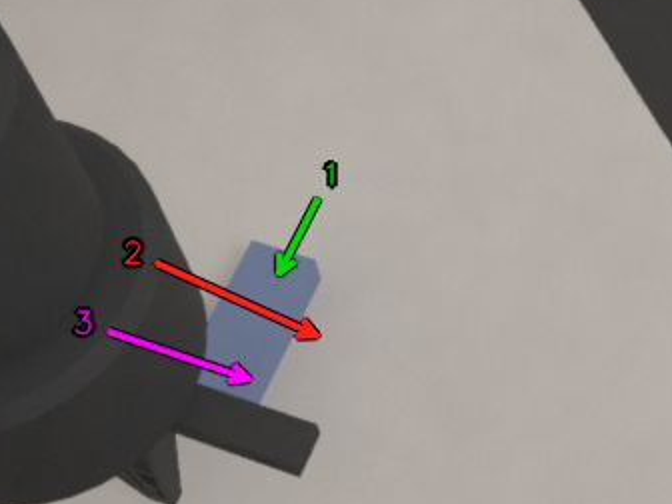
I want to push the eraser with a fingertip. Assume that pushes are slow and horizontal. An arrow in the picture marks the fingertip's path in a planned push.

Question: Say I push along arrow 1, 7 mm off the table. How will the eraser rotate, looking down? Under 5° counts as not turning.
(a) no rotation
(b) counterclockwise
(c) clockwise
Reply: a
